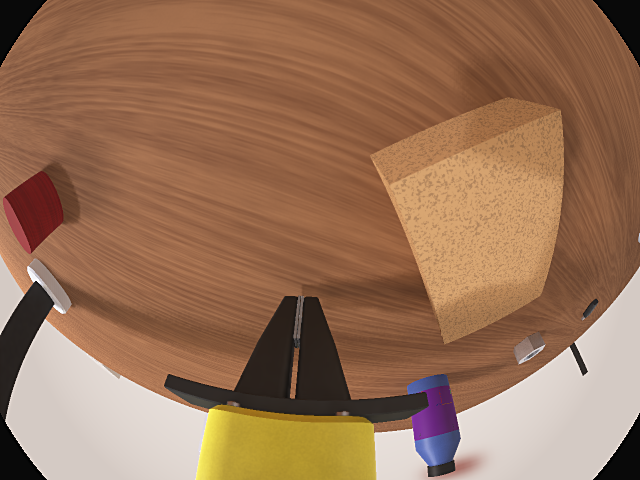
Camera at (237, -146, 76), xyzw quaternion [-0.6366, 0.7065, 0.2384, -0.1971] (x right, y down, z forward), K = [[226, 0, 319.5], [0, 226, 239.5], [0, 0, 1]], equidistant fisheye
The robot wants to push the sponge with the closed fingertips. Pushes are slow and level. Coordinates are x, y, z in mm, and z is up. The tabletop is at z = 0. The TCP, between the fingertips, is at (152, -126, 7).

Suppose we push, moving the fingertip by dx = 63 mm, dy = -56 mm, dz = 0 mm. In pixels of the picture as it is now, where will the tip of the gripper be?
(439, 163)

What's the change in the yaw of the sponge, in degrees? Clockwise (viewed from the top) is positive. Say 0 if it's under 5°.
30

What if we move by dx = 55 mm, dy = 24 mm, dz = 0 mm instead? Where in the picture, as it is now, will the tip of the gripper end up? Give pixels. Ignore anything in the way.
(213, 205)

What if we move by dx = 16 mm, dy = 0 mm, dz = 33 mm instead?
(286, 345)

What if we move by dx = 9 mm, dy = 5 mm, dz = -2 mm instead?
(289, 285)
